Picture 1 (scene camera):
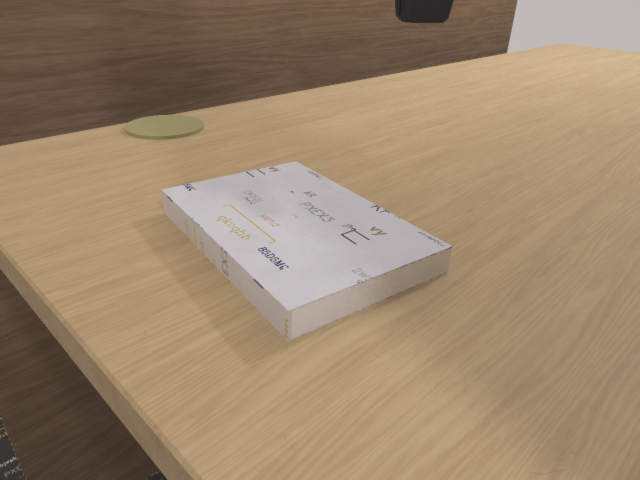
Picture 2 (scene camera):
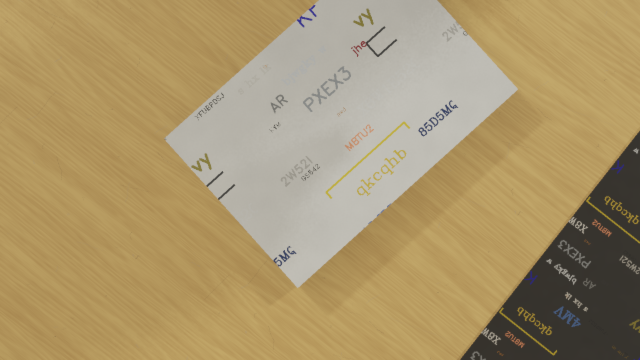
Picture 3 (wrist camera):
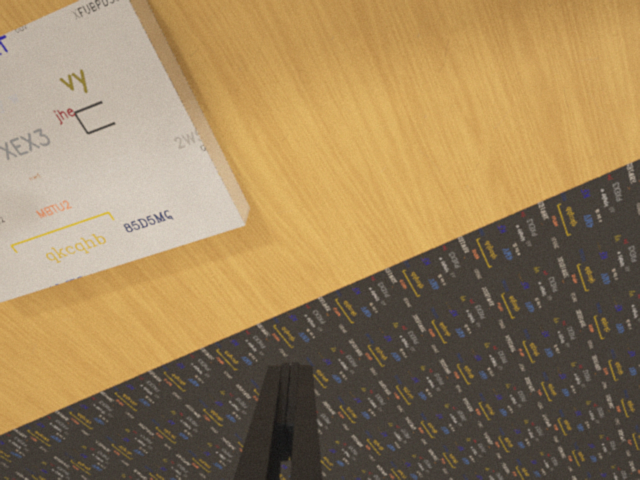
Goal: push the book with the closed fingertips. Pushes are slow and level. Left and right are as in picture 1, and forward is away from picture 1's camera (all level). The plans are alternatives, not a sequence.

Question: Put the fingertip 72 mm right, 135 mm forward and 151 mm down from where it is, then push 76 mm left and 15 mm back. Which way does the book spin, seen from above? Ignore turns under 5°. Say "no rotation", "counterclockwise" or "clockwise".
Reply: clockwise

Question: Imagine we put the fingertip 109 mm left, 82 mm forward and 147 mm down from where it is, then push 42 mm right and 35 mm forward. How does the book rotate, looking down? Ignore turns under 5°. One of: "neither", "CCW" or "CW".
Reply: neither

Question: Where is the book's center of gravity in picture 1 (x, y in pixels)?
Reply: [293, 227]

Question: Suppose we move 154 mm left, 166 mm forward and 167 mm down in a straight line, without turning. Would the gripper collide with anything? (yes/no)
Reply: yes

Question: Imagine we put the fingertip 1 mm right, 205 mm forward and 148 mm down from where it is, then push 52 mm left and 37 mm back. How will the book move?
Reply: It slides, and turns counterclockwise by about 20° (seen from above).

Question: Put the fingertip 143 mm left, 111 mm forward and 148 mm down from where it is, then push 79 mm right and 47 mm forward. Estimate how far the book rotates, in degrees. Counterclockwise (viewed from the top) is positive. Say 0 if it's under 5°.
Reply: -26

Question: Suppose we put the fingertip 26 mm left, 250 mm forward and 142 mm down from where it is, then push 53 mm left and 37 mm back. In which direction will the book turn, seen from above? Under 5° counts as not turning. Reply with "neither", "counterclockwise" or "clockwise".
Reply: counterclockwise

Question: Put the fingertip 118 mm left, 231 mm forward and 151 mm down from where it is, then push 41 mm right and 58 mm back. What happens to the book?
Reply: It slides along with almost no turn.

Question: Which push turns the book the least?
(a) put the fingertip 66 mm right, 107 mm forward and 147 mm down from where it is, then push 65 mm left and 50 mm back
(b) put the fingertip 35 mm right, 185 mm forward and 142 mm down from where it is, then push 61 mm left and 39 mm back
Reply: (b)

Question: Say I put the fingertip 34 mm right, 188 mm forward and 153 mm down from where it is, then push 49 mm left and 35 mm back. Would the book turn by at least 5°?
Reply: No.

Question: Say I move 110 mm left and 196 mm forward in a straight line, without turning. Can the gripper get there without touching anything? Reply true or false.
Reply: true

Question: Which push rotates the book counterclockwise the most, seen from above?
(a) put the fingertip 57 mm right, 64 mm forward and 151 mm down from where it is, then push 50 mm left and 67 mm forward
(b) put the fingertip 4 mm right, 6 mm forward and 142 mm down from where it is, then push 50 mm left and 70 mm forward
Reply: (a)
